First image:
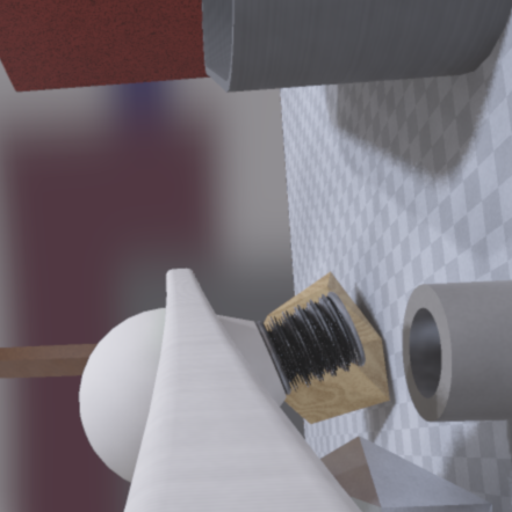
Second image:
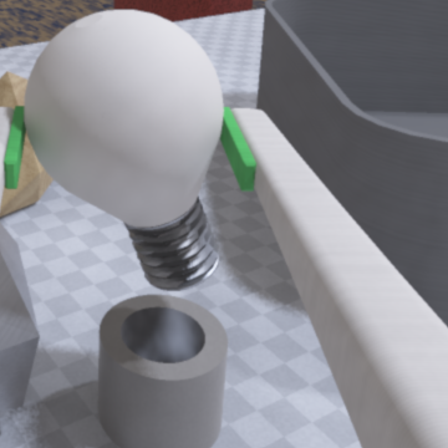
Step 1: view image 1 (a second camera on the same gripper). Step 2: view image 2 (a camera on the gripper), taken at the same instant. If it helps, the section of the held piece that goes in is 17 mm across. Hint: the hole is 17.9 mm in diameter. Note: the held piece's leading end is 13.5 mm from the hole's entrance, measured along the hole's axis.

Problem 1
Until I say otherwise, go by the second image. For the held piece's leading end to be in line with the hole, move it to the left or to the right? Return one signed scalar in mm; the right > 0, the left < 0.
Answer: -3.5
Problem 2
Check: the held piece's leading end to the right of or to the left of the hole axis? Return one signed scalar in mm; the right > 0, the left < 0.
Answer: 3.5
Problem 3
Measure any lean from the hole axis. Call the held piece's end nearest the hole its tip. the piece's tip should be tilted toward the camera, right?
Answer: yes
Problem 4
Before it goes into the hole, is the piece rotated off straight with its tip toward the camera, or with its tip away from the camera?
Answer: It's rotated with its tip away from the camera.
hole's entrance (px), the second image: (162, 333)
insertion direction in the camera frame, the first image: [0.99, -0.04, -0.09]
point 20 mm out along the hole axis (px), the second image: (166, 251)
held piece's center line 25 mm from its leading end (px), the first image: (233, 373)
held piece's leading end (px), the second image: (182, 265)
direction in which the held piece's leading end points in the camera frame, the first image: [0.91, -0.39, -0.16]
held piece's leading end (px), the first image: (348, 327)
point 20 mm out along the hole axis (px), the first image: (320, 356)
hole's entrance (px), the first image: (424, 352)
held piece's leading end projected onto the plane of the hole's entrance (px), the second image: (179, 319)
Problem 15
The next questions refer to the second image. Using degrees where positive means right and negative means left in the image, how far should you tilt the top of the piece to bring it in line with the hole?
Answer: 20°
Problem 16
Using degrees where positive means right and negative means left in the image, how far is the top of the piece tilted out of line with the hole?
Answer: -20°
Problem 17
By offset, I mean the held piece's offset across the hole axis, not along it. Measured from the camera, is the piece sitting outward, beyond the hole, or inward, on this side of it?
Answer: Outward
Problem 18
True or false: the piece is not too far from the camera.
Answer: False
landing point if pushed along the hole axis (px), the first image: (417, 324)
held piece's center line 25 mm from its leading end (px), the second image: (145, 168)
